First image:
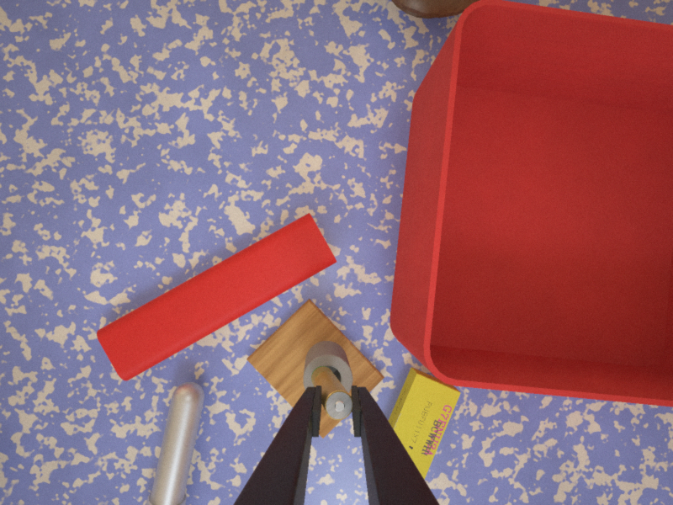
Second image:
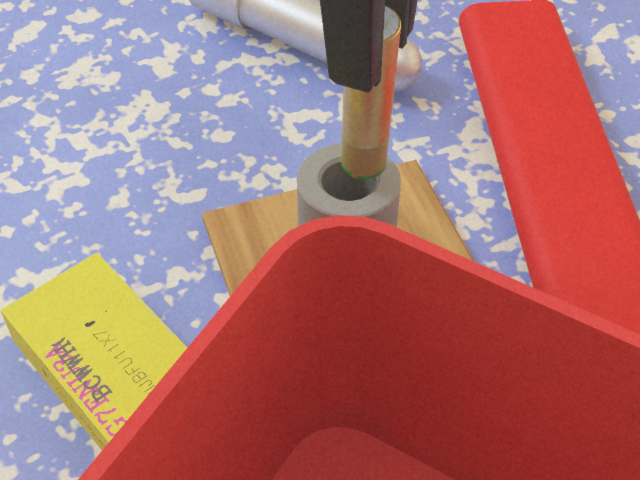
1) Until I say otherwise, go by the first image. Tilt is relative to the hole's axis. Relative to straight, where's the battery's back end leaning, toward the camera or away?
It's leaning toward the camera.
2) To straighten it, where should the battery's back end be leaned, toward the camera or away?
It should be leaned away from the camera.
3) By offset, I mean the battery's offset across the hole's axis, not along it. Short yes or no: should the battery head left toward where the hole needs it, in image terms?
No
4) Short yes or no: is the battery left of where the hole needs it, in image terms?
Yes
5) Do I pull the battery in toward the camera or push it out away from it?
Push it out away from the camera, 2.5 mm.
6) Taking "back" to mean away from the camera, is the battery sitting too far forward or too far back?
too far forward
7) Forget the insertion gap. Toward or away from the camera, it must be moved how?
Away from the camera
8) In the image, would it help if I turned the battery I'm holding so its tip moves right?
Yes
